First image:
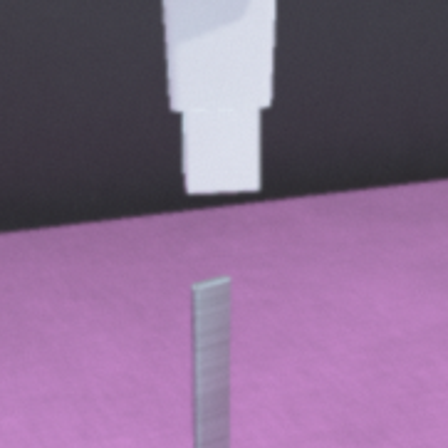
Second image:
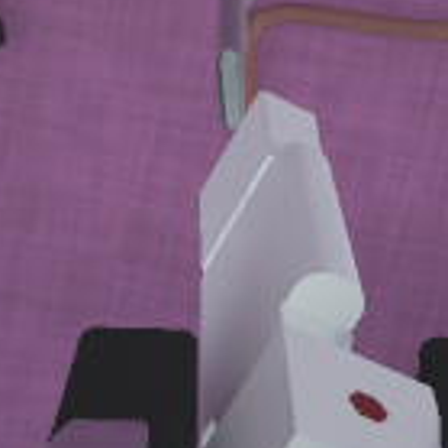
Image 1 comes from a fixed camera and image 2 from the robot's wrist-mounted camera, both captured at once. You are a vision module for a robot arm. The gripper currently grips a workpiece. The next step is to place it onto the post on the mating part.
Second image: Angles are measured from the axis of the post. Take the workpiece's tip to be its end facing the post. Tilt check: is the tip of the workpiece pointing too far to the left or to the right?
left

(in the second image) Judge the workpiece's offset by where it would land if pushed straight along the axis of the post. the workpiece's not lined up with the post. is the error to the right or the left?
to the right

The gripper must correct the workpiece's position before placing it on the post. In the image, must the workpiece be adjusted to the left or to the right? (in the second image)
To the left

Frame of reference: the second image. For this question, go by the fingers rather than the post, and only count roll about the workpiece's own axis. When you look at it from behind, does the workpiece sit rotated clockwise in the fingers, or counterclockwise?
clockwise

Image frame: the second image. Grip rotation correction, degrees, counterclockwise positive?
+28°

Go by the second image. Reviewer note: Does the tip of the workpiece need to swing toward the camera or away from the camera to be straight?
The tip needs to swing 3° away from the camera.

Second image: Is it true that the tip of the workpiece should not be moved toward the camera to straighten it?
Yes

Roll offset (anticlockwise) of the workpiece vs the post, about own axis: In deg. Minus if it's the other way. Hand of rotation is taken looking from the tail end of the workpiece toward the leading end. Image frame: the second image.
-33

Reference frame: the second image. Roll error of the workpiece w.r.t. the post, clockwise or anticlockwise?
clockwise

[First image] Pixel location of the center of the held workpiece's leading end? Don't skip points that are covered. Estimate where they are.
(221, 186)

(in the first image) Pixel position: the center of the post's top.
(210, 280)

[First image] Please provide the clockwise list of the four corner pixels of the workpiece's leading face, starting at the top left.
(185, 183), (254, 179), (258, 190), (187, 194)

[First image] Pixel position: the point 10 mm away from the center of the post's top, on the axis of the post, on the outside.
(210, 235)

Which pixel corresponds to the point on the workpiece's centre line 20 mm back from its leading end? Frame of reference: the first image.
(220, 85)

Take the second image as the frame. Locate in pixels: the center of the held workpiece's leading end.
(256, 155)

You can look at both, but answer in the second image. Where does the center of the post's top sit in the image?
(230, 92)

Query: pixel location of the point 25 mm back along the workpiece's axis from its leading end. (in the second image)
(269, 269)

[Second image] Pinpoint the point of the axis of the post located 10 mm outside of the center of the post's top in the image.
(229, 124)

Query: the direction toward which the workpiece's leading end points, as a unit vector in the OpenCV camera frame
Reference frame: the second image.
[-0.07, -0.41, 0.91]

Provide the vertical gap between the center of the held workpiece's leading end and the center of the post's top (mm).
20.8

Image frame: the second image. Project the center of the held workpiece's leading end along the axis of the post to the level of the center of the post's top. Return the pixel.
(256, 87)

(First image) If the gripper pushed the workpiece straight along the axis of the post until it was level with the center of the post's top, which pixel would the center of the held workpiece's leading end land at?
(221, 283)

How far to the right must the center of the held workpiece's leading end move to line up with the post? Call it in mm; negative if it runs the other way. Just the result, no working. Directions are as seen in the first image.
-2.3

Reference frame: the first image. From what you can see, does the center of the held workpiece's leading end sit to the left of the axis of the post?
no

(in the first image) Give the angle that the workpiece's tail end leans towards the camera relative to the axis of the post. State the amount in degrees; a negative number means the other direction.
4

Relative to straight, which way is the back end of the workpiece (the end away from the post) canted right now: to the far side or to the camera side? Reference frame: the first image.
Camera side
